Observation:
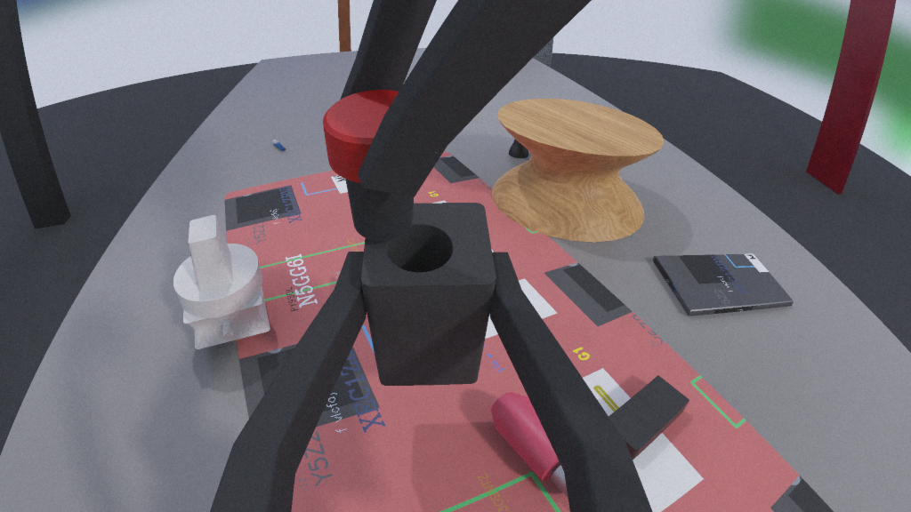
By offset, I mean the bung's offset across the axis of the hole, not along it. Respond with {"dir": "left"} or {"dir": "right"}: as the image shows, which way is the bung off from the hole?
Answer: {"dir": "left"}

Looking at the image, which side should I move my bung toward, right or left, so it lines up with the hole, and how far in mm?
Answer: Right, 10 mm

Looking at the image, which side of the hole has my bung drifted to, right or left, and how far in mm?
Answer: Left, 10 mm

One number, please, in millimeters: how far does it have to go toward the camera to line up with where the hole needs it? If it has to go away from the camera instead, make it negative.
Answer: +7 mm

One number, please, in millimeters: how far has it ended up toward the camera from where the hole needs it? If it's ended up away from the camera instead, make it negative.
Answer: -7 mm
